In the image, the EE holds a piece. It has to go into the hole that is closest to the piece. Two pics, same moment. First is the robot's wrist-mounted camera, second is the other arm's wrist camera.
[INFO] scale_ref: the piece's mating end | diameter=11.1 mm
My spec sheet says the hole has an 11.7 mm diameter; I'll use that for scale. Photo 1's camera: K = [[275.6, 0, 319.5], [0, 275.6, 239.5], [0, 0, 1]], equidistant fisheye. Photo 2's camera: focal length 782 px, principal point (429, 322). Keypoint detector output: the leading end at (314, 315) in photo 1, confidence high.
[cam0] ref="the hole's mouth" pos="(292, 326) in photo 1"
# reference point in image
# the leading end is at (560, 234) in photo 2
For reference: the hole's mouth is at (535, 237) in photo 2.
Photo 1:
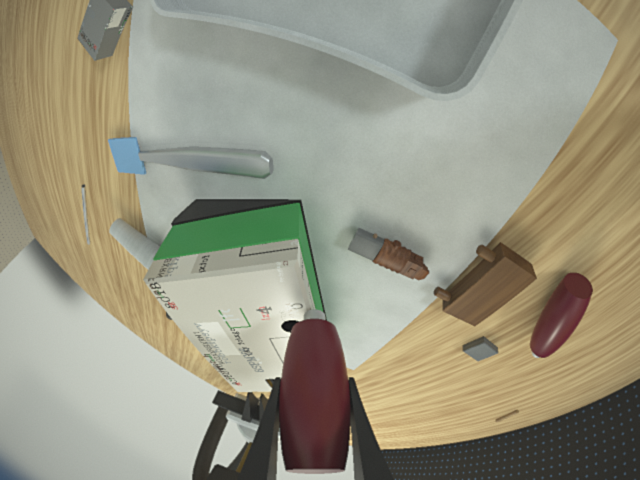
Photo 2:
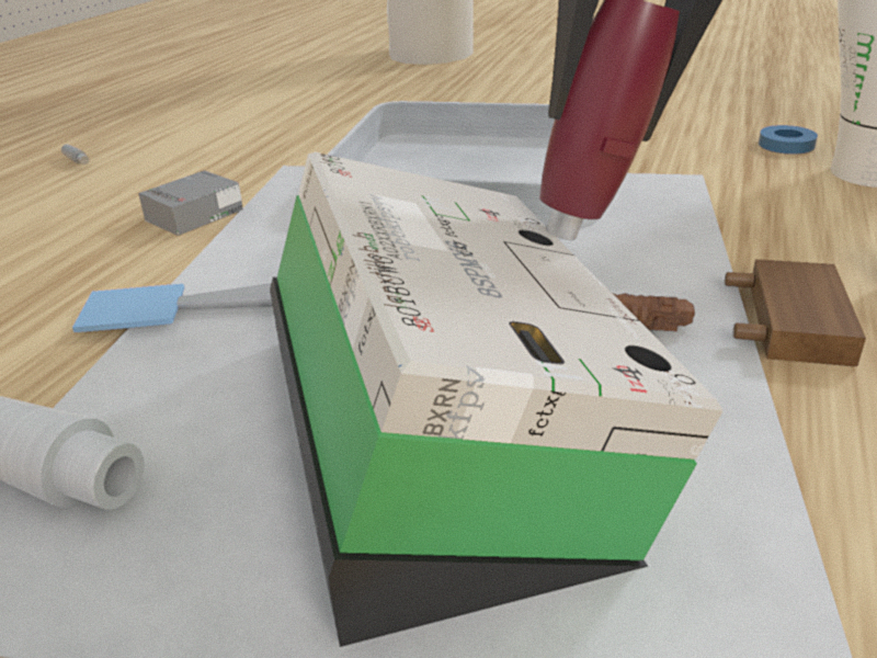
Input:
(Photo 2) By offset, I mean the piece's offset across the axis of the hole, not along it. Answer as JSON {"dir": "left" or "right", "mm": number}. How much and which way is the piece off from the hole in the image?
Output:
{"dir": "right", "mm": 7}

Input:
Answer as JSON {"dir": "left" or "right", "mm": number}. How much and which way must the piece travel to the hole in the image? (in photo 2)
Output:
{"dir": "left", "mm": 7}

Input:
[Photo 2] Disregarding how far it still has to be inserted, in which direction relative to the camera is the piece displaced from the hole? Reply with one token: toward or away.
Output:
away

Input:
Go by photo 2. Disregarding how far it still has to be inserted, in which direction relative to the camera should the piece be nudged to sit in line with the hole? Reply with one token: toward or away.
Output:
toward

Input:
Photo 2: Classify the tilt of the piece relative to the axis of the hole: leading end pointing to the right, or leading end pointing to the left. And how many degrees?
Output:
2° right

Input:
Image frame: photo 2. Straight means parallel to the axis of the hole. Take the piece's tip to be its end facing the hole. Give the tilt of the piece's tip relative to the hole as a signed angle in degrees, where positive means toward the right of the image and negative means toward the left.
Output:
+2°
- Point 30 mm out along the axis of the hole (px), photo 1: (292, 376)
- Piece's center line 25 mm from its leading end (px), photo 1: (314, 358)
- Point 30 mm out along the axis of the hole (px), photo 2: (569, 151)
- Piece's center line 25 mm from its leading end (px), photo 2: (585, 164)
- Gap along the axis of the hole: 0.000 m
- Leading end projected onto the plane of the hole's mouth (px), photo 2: (560, 235)
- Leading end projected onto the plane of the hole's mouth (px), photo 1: (314, 315)

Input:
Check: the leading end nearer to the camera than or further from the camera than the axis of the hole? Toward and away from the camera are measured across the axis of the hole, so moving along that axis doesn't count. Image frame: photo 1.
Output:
Nearer
